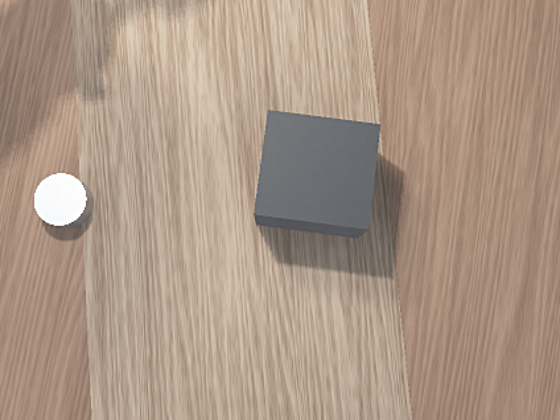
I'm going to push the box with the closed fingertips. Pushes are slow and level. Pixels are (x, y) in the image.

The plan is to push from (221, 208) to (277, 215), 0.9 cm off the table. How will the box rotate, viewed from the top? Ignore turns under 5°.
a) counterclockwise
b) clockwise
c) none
a
